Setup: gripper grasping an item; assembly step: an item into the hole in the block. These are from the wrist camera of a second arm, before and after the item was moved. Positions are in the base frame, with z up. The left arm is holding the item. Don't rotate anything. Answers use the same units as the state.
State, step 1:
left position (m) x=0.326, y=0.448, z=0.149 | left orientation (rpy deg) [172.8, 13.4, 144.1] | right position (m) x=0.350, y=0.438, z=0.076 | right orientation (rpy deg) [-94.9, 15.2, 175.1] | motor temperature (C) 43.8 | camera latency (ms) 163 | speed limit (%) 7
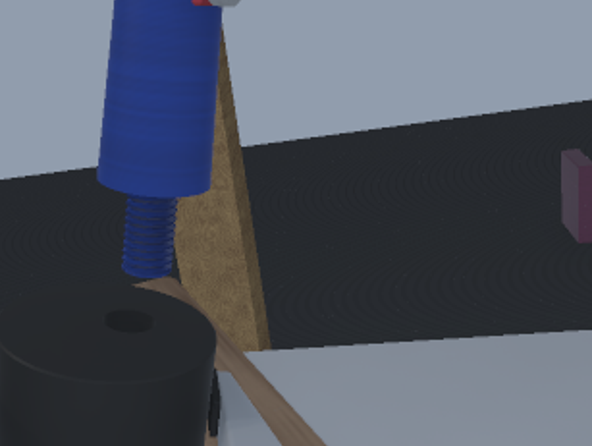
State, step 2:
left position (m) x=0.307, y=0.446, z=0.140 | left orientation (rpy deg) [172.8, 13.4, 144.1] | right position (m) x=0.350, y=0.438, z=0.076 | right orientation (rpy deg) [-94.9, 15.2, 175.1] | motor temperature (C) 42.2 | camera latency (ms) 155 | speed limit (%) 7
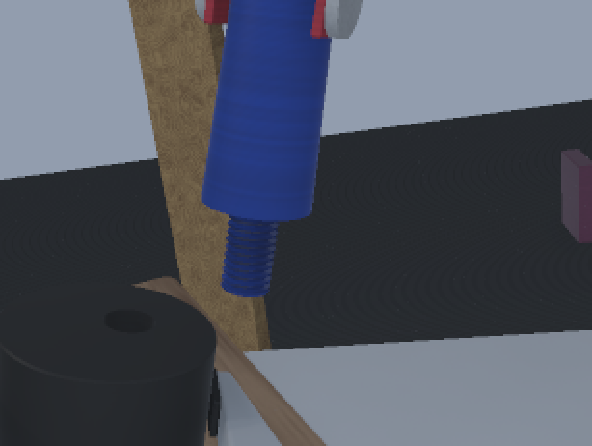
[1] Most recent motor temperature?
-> 42.2 C
